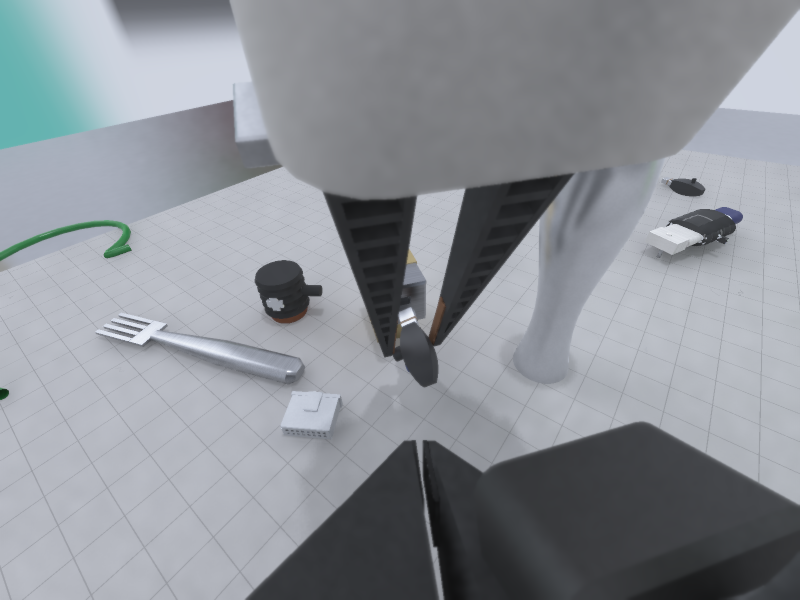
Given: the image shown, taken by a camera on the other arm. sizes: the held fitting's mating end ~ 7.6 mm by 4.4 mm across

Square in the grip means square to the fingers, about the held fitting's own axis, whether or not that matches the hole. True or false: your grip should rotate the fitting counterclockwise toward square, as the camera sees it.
False
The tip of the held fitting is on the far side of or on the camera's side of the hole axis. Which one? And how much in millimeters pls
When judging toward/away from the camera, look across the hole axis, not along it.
Far side, 4 mm
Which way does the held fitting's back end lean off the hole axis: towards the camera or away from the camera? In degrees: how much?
Away, 19°
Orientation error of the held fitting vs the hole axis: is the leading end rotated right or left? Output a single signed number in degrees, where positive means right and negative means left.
+7
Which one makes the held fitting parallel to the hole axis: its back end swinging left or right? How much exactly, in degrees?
Right, 7°
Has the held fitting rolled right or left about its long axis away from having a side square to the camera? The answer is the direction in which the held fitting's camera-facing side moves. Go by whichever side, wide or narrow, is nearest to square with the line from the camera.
Left
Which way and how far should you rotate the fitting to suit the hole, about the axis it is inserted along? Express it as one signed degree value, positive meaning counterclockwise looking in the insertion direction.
-26°
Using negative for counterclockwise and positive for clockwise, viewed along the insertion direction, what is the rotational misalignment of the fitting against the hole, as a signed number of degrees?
-26°
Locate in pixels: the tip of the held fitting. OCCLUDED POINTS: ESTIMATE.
[405, 311]
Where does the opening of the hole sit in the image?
[403, 301]
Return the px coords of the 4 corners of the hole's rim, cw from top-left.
[395, 299], [411, 295], [411, 303], [395, 306]
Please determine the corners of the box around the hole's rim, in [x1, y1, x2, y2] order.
[395, 295, 411, 306]
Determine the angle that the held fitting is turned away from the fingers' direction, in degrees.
90°
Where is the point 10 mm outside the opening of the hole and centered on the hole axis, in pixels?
[409, 314]
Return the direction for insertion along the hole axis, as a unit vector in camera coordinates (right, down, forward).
[-0.28, -0.60, 0.75]
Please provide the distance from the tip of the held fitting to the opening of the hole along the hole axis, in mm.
2 mm
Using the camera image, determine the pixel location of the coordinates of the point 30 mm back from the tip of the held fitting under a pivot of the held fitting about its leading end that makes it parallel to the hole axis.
[426, 355]
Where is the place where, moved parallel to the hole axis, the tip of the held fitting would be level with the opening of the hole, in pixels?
[404, 308]
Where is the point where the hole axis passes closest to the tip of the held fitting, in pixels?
[404, 304]
